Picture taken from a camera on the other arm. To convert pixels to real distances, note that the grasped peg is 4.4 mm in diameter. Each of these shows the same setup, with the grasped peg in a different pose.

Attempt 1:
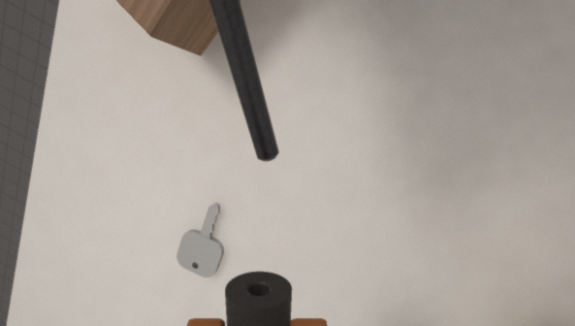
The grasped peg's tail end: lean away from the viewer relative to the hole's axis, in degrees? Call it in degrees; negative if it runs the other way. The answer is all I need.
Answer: -11

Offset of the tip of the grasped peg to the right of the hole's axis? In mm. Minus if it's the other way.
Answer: +2

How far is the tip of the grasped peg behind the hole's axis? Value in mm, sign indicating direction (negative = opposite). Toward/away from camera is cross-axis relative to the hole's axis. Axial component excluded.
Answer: 0

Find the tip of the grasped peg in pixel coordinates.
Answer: (269, 158)

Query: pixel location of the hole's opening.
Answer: (258, 288)

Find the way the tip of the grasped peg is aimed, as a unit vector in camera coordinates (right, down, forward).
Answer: [0.22, 0.79, 0.57]

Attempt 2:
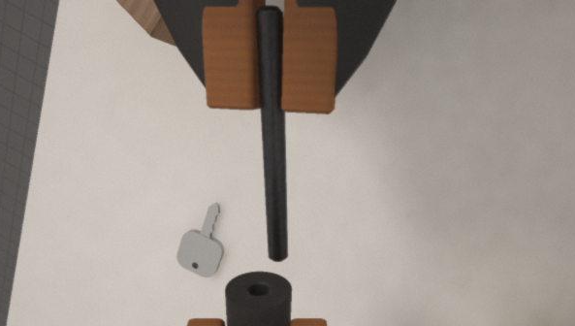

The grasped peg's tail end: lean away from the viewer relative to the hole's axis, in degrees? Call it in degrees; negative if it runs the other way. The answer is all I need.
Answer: -2

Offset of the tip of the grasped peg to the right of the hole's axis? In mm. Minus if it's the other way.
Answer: +4

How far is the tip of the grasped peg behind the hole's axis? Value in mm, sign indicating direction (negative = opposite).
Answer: -1

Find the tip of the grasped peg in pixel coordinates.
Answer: (278, 258)

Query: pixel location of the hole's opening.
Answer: (258, 288)

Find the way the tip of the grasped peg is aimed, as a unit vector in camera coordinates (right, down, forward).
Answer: [0.01, 0.90, 0.44]
